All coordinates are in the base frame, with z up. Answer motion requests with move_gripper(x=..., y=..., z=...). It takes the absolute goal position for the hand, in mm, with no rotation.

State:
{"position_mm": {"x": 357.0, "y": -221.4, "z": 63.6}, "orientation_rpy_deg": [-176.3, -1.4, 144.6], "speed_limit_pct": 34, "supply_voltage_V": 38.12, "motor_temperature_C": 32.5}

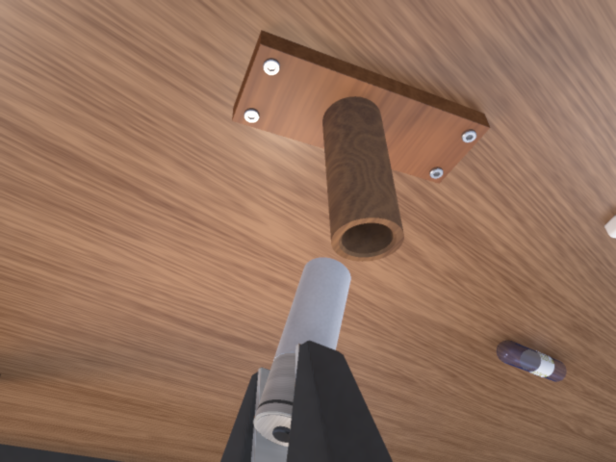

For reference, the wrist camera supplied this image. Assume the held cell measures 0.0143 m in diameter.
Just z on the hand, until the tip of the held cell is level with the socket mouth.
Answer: move_gripper(x=357.0, y=-221.4, z=60.2)
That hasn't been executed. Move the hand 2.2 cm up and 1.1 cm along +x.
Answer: move_gripper(x=368.0, y=-221.4, z=85.6)
